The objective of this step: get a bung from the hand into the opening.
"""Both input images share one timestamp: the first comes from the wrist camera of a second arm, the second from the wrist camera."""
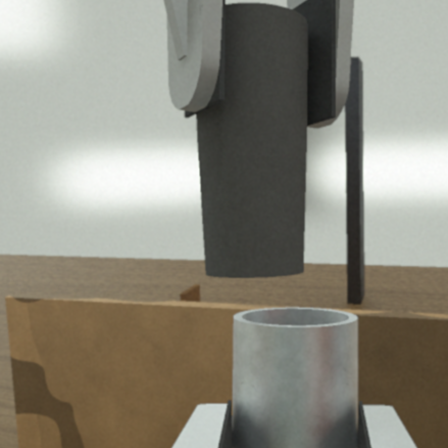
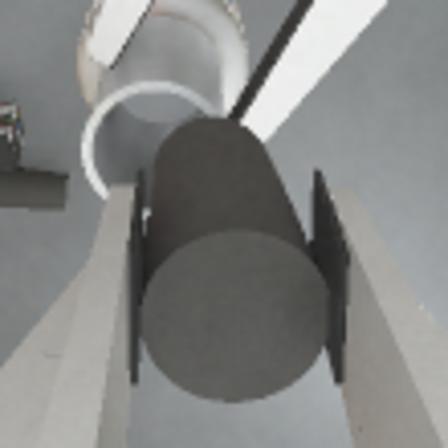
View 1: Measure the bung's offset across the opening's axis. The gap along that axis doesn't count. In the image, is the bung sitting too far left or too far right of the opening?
Left
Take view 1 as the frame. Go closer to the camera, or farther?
Farther.
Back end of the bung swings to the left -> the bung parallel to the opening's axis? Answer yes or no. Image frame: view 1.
No
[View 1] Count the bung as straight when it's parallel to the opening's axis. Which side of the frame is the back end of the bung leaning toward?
Left
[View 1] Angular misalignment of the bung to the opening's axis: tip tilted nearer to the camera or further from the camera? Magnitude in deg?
1° further
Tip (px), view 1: [255, 272]
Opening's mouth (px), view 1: [295, 316]
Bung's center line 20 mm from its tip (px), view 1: [252, 162]
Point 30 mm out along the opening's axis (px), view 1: [296, 157]
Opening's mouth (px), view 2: [155, 151]
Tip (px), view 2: [211, 172]
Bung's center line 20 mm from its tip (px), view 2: [220, 226]
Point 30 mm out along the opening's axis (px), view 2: [149, 230]
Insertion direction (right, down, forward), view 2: [0.00, -0.29, 0.96]
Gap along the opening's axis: 8.4 mm
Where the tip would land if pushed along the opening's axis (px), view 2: [210, 153]
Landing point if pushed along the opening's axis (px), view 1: [254, 319]
